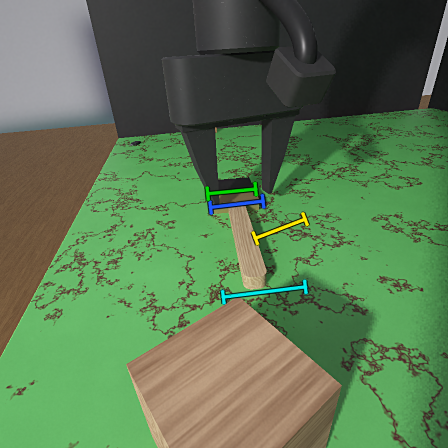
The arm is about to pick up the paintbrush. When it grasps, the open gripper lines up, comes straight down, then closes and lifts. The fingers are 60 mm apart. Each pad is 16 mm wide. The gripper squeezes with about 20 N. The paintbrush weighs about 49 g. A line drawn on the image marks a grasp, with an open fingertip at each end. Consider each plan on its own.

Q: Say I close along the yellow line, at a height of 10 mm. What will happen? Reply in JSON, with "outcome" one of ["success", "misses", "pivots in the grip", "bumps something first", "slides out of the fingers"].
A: {"outcome": "bumps something first"}

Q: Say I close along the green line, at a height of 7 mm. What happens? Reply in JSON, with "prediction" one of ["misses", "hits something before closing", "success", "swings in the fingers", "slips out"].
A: {"prediction": "success"}

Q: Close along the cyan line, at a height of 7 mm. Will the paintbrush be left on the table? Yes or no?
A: Yes
